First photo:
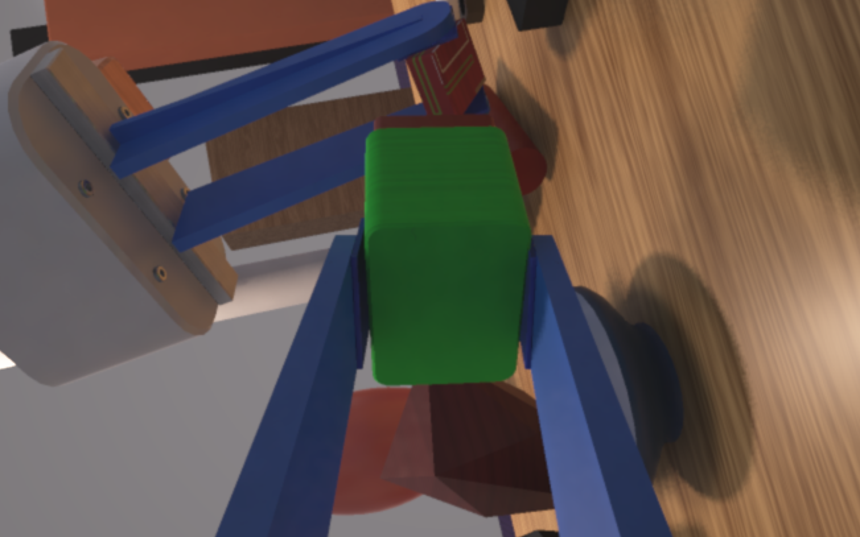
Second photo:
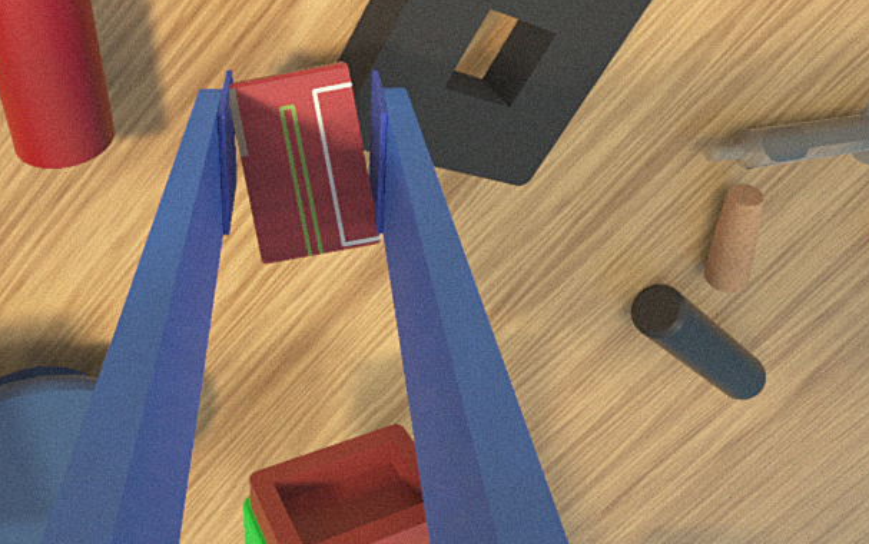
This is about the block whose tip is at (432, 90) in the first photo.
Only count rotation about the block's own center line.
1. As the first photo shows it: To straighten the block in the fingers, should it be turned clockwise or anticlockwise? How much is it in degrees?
Clockwise, 2°

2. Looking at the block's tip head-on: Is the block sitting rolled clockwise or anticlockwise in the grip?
Anticlockwise

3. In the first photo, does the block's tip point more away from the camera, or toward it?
Toward
